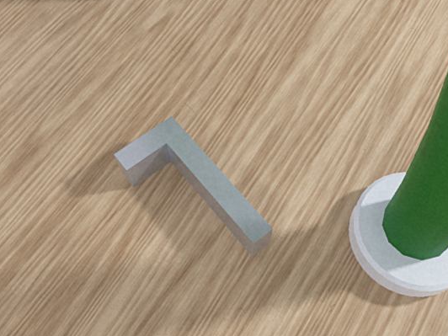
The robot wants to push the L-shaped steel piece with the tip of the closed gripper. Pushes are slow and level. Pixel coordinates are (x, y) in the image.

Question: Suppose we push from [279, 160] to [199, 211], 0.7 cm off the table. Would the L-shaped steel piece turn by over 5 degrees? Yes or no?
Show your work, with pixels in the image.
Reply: In the image, it goes mostly left.
The center of mass is at [194, 178]. Projected to the push's height, it's at [195, 182].
The push's line passes below the center of mass.
Pushing left, below the center of mass, turns it clockwise.
Answer: Yes
